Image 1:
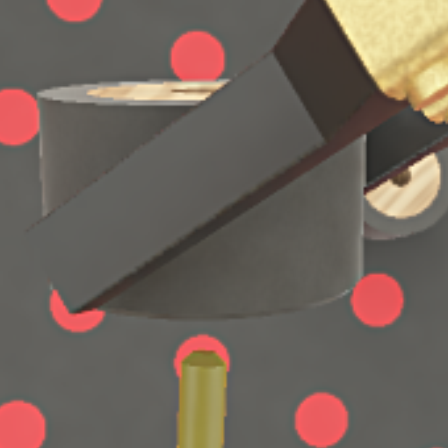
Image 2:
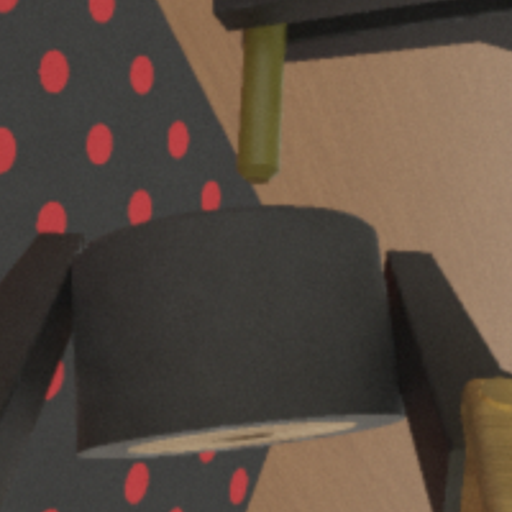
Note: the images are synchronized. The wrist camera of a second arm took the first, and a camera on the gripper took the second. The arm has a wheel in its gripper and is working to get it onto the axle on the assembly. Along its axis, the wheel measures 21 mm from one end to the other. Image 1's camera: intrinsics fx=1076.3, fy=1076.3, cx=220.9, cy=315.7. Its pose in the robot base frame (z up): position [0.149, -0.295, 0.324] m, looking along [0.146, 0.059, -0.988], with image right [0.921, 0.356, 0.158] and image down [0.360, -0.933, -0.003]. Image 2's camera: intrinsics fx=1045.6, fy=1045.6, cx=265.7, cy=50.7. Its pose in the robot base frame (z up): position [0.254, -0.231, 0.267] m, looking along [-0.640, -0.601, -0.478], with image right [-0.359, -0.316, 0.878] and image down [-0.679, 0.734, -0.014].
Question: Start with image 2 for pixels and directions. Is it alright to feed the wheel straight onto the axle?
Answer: Not yet. Swing the wheel's rear end 9° left, pivoting on its leading end. Shift the wheel 3 mm right and 2 mm closer to the camera. Then guide it straight on.
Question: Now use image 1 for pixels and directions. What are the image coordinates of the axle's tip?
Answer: (204, 351)
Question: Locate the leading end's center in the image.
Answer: (204, 278)
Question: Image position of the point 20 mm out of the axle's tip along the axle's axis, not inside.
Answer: (212, 168)
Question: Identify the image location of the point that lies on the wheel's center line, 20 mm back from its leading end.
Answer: (202, 97)
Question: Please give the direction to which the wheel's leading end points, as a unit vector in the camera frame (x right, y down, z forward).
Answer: [0.01, 0.96, 0.28]
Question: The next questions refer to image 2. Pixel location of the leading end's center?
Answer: (225, 247)
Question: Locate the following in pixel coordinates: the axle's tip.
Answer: (257, 180)
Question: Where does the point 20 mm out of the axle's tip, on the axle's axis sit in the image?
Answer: (249, 357)
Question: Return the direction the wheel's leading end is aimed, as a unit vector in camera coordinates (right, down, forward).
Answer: [-0.11, -0.91, 0.41]
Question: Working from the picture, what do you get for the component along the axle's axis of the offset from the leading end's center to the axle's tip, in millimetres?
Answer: 8 mm
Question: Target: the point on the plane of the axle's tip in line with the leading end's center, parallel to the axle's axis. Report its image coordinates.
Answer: (229, 183)
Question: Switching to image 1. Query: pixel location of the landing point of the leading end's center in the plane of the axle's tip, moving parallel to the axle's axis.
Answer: (201, 346)
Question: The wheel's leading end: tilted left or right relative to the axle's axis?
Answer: right
